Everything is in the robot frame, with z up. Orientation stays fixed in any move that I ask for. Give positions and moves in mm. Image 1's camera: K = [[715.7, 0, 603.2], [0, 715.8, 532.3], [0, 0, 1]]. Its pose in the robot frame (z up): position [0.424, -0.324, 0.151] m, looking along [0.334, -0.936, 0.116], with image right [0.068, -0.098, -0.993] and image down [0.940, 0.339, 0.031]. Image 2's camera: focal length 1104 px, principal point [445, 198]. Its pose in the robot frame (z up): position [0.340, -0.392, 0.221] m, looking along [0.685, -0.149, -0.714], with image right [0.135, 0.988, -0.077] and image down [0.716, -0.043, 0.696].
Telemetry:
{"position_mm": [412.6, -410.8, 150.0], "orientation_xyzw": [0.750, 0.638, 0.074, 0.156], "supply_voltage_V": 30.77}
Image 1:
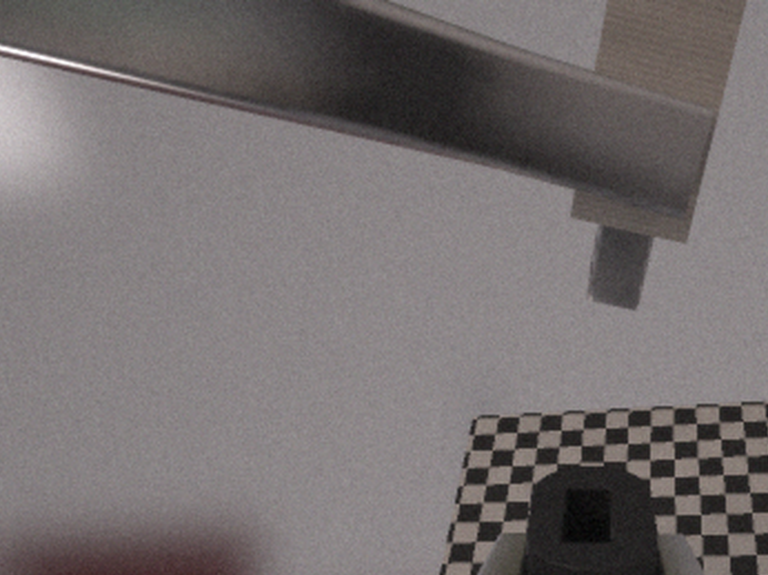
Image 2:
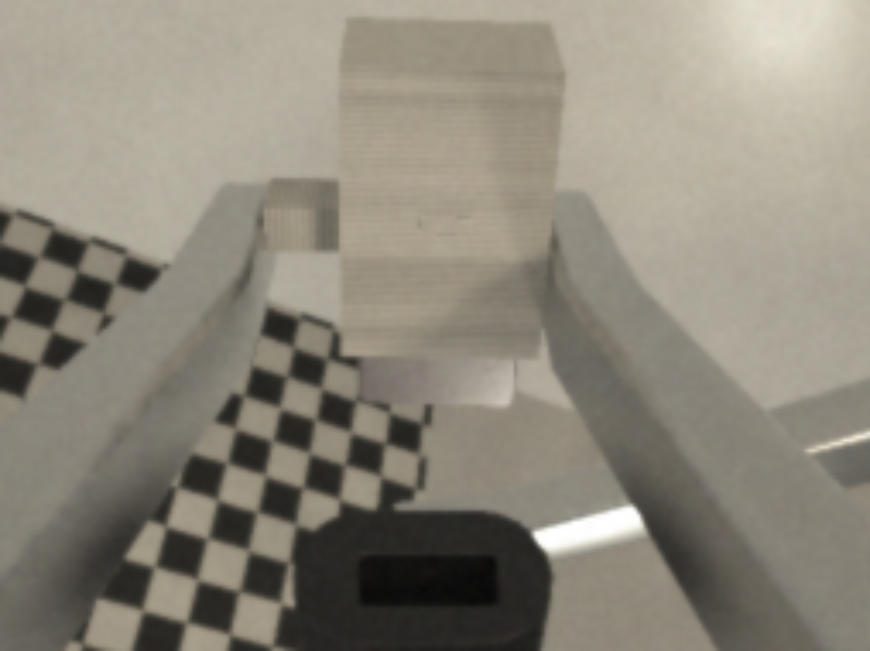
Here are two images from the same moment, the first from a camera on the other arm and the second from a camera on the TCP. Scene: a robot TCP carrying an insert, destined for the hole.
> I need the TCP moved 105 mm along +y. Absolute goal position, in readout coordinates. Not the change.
[412.6, -305.8, 150.0]
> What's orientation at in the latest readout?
[0.750, 0.638, 0.074, 0.156]
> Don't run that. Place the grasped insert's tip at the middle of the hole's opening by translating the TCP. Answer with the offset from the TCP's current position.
[27.6, -4.3, 5.4]
